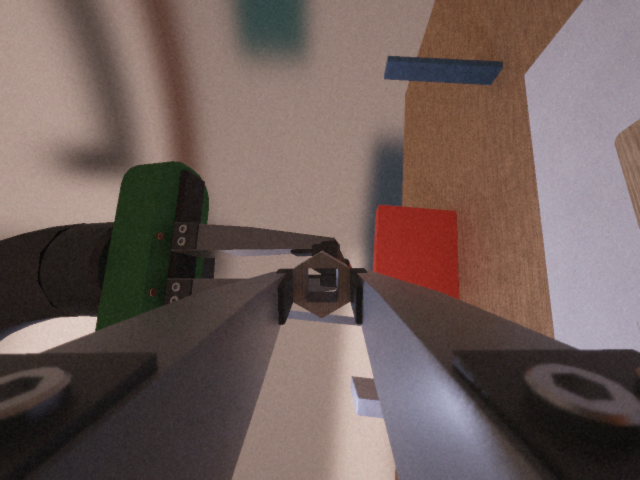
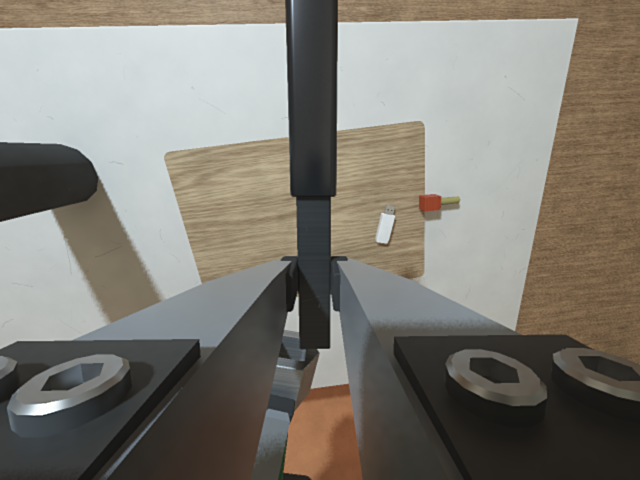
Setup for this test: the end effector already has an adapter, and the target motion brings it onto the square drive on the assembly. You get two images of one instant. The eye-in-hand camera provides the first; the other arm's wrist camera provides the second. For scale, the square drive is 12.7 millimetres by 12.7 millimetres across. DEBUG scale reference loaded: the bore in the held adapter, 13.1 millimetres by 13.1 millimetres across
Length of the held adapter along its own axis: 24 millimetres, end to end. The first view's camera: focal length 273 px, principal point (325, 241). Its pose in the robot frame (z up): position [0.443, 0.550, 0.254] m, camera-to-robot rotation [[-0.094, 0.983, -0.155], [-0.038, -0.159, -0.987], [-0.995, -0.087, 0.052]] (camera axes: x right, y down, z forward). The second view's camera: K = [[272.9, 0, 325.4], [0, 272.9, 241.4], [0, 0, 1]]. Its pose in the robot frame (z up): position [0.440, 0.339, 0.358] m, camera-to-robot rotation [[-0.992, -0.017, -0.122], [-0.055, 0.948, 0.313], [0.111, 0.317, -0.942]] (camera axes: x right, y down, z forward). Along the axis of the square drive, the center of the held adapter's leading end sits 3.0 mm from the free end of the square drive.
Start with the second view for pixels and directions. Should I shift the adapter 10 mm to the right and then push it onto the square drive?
Not yet. Tilt the adapter's tail end 11 degrees to the right and 9 degrees nearer to the camera, pivoting on its leading end. Then make that move, and guide it straight on.
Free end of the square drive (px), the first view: (324, 256)
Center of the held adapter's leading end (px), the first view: (322, 277)
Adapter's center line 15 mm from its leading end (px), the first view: (321, 282)
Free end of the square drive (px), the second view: (315, 340)
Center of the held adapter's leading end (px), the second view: (290, 347)
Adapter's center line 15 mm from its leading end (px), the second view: (285, 374)
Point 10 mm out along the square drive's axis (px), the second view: (315, 361)
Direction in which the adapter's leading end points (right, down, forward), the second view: [0.21, -0.92, -0.34]
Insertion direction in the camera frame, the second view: [0.00, -0.98, -0.21]
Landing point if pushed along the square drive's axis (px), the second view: (290, 341)
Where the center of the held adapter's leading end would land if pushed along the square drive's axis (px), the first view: (323, 278)
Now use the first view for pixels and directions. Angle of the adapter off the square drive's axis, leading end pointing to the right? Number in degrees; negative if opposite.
-8
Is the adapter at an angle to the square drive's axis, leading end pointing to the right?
No
